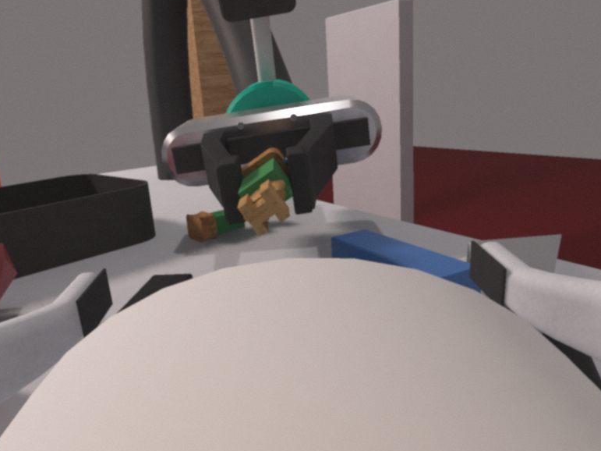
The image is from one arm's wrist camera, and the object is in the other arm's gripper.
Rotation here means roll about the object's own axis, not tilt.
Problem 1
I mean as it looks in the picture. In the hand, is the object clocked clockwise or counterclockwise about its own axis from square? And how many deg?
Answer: 26 degrees counterclockwise
